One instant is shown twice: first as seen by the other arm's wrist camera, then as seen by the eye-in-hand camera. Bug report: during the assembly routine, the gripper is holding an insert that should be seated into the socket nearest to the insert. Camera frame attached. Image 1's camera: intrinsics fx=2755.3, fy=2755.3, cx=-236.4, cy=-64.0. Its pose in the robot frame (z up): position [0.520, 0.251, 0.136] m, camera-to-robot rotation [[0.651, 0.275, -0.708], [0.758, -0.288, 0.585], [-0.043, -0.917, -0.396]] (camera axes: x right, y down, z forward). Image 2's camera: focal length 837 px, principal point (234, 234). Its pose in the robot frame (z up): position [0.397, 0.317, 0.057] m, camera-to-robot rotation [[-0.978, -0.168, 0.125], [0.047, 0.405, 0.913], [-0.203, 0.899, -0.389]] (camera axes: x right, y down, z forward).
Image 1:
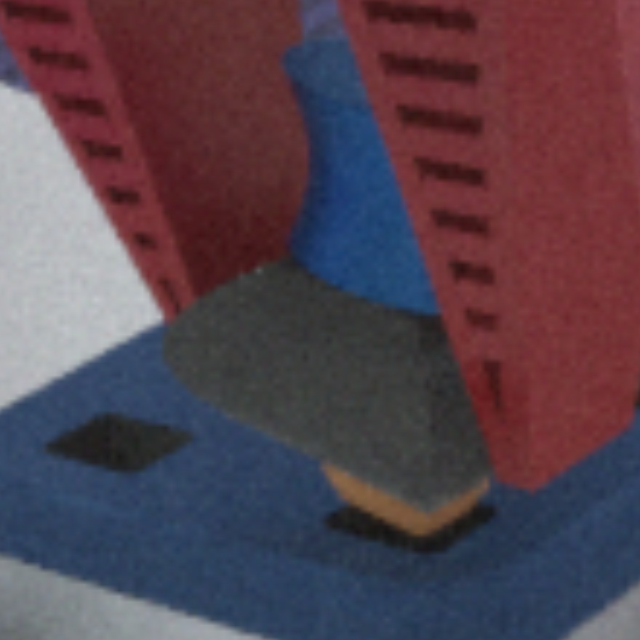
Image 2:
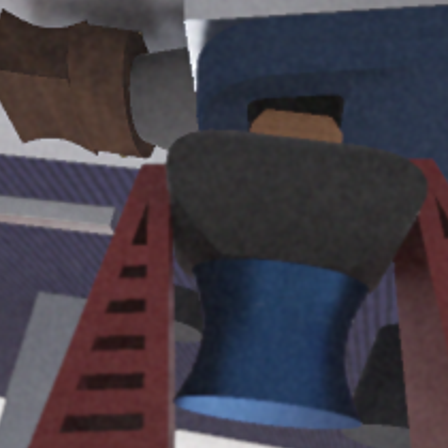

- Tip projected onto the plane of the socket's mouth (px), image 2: (295, 116)
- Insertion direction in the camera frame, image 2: [-0.04, -0.91, 0.41]
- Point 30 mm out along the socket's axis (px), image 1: (352, 182)
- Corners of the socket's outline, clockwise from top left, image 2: (246, 99), (345, 93), (340, 132), (249, 137)
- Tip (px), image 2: (296, 126)
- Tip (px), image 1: (405, 499)
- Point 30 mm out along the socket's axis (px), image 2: (313, 331)
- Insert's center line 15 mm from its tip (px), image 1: (401, 340)
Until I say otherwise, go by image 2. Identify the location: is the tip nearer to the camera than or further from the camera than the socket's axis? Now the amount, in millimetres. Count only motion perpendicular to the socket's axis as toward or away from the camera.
0.0 mm
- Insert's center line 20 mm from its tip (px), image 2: (281, 265)
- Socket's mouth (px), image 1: (408, 517)
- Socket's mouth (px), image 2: (295, 116)
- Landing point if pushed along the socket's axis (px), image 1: (408, 517)
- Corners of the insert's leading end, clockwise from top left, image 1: (334, 494), (391, 463), (477, 505), (420, 537)
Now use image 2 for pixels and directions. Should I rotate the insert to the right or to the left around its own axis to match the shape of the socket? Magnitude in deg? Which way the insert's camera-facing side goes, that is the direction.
4.5° left
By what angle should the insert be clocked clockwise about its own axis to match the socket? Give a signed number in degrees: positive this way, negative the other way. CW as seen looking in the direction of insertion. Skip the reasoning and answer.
-4.5
